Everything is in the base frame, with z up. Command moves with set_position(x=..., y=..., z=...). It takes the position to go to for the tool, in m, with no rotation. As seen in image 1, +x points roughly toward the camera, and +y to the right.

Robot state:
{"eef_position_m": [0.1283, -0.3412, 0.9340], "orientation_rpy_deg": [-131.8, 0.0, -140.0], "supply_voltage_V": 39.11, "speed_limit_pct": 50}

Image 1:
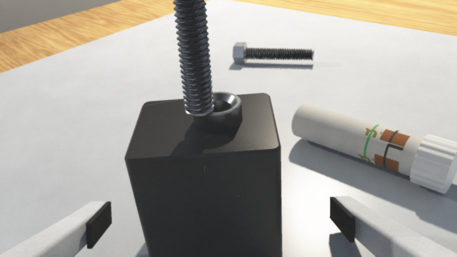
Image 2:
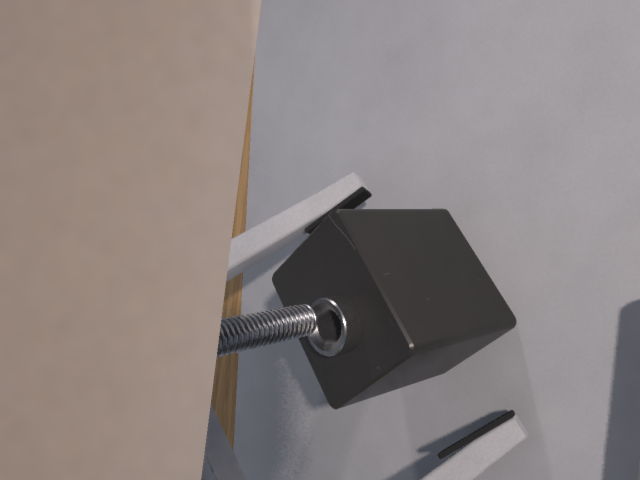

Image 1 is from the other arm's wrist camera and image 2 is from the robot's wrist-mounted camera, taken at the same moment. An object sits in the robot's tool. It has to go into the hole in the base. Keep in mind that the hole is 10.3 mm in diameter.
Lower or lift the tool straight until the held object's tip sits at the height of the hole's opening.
set_position(x=0.1283, y=-0.3412, z=0.9337)
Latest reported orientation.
[-131.8, 0.0, -140.0]
